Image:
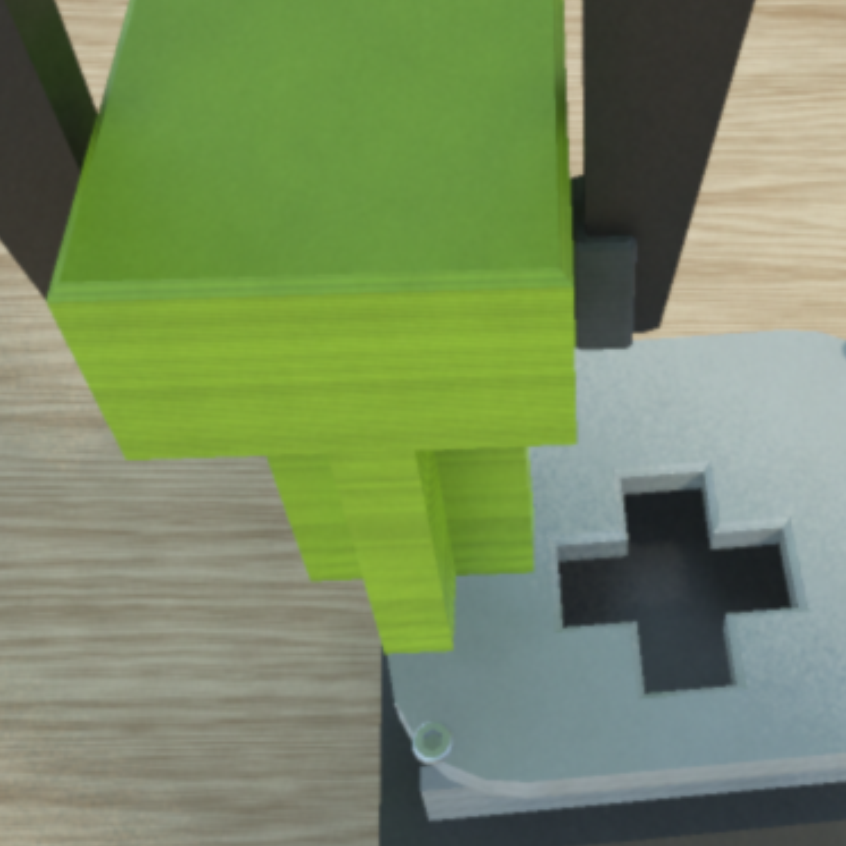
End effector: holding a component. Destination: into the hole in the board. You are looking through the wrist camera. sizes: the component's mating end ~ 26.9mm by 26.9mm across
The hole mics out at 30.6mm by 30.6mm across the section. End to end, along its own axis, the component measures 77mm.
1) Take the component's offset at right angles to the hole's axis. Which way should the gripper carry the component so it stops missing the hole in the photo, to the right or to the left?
It should carry it to the right.
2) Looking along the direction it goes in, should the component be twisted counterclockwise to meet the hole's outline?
Yes.
